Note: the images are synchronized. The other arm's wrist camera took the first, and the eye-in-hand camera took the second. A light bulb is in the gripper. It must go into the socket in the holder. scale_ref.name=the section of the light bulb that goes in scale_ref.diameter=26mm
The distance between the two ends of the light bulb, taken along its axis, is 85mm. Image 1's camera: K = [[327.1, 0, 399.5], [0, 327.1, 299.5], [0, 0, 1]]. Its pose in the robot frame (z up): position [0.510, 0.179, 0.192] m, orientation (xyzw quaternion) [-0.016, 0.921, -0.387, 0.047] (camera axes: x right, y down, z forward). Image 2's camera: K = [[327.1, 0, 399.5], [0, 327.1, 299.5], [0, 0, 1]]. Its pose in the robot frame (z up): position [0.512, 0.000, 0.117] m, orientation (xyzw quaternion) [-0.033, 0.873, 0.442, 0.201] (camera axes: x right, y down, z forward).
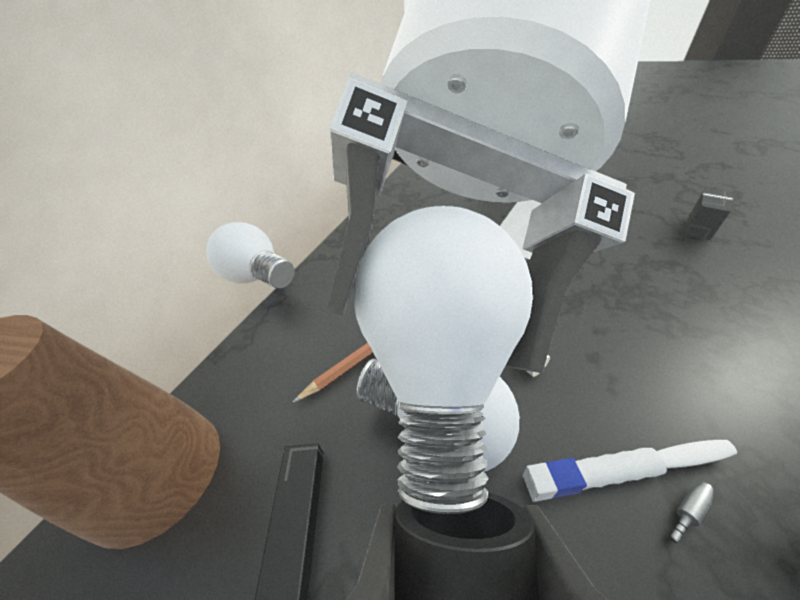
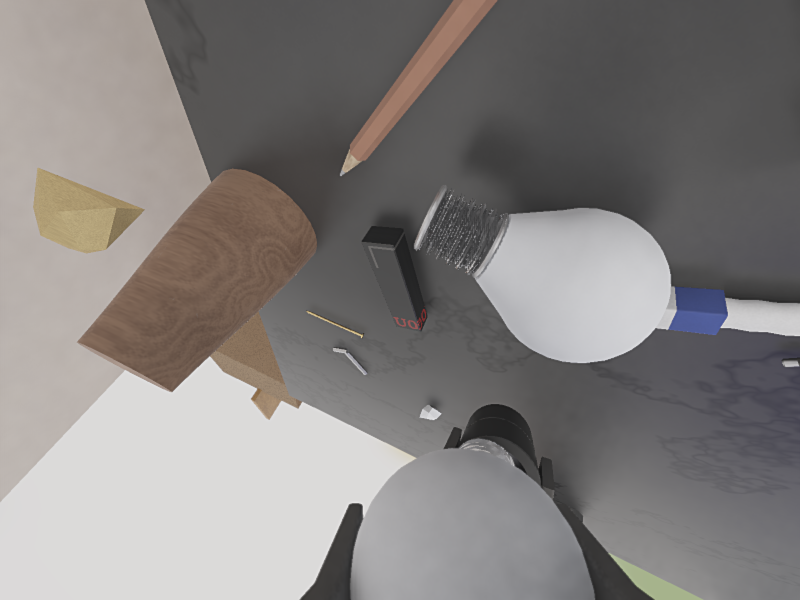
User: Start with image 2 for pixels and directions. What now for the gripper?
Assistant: Move the light bulb 4.7 mm right and 4.6 mm to the far side. Then guide it straight in.
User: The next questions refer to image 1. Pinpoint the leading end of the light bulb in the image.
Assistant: (442, 495)
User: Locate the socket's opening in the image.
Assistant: (462, 512)
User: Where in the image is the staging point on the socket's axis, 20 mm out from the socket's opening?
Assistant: (460, 433)
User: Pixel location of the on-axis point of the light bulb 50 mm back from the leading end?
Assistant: (440, 321)
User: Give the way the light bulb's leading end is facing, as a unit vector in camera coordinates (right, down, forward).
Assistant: [-0.01, 0.98, -0.19]
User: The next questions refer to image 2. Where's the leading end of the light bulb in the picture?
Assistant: (483, 469)
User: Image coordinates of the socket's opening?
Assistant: (493, 481)
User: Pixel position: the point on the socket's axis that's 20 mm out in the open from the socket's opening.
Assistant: (491, 507)
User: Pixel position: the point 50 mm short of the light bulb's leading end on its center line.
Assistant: (469, 550)
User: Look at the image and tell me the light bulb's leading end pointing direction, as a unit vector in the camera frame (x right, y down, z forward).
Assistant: [0.32, 0.06, 0.95]
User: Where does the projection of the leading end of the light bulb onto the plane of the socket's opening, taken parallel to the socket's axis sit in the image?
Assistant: (483, 466)
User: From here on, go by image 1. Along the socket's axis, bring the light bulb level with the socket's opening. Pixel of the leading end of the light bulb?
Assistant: (442, 504)
